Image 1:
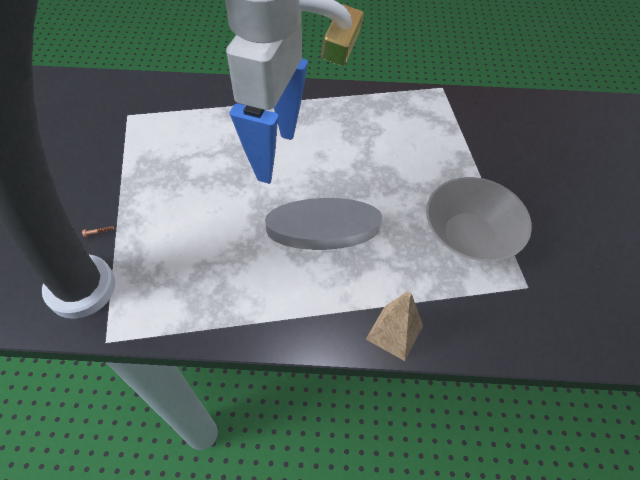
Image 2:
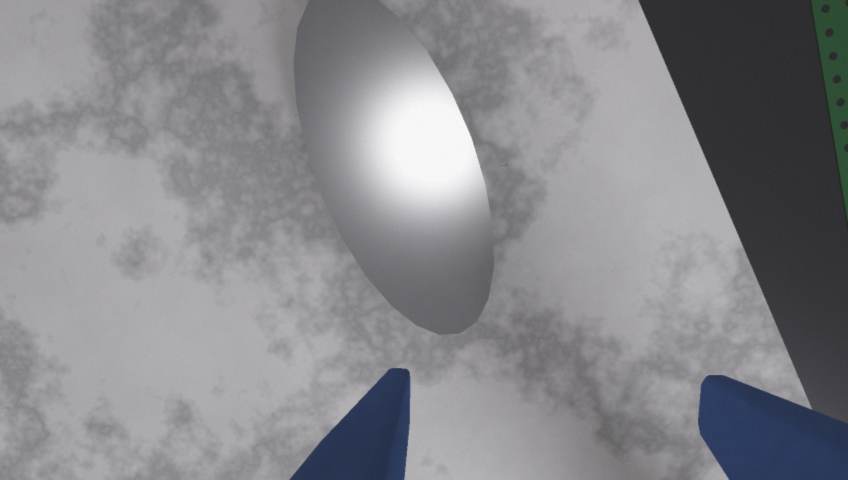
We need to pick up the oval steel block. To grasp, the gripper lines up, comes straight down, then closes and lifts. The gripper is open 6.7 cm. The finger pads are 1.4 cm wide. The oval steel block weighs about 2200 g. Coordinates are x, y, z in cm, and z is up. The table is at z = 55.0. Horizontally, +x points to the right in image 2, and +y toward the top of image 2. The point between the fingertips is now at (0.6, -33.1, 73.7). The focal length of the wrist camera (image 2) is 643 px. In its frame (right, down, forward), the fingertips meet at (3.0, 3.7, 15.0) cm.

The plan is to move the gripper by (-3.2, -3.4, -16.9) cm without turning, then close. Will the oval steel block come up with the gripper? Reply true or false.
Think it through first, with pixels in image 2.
Open fingertips: (365, 324) and (499, 327)
Their height above the table: 1.8 cm
Way in: clear.
The fingers overlap it by 0.9 cm from their tips.
They meet a corner or a slope.
That's too steep for friction to hold.
Answer: false

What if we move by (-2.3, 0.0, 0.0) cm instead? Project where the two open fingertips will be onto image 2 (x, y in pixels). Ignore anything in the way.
(313, 395) and (599, 402)

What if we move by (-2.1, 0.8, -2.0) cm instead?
(333, 335) and (588, 340)

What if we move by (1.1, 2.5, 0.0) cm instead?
(457, 293) and (755, 298)

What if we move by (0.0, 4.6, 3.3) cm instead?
(399, 223) and (792, 229)
